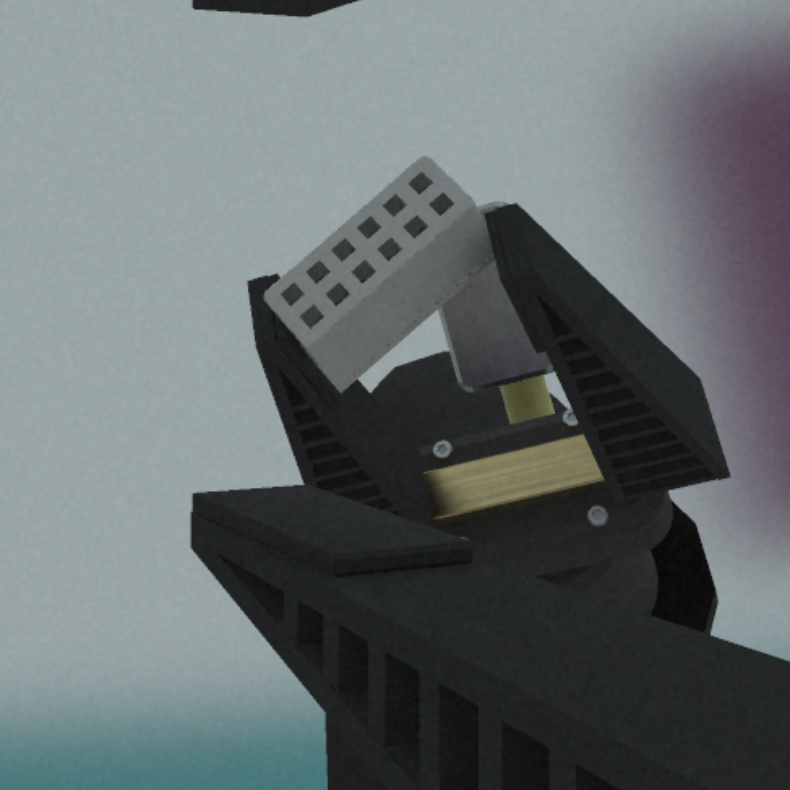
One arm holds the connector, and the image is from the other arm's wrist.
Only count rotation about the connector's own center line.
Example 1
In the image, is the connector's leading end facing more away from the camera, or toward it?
Toward
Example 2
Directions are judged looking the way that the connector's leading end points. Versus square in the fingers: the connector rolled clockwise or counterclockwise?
Clockwise
